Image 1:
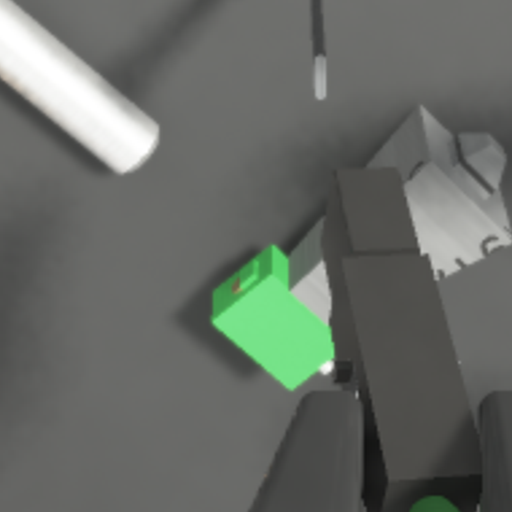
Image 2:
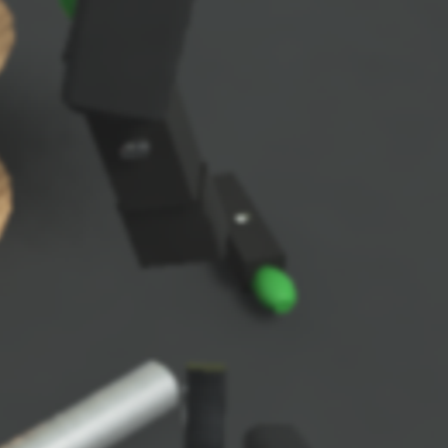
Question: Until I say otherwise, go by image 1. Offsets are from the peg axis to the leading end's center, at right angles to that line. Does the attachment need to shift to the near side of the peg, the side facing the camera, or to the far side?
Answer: near

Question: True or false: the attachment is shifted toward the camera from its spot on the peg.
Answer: False

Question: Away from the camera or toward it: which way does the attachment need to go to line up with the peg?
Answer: toward

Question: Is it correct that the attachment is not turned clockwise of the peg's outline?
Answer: No

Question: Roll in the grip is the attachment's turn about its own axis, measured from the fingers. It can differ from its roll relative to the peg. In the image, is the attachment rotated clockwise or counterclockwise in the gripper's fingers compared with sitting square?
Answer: clockwise

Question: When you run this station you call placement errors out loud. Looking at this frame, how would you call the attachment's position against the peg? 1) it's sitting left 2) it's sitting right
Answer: 2

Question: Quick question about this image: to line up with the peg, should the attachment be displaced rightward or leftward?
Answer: It should be displaced leftward.

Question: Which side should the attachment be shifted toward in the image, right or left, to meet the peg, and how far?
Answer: Left, 4 mm

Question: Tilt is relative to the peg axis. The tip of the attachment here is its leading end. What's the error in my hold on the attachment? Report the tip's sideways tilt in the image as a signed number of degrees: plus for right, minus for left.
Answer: -6°

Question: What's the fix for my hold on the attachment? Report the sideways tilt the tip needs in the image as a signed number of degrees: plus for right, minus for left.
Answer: 6°

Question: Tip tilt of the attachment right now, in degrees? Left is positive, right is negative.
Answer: +6°

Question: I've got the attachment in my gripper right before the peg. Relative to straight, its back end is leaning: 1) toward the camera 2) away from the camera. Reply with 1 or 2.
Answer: 2

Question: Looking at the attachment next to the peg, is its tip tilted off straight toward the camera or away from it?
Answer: Its tip is tilted off toward the camera.
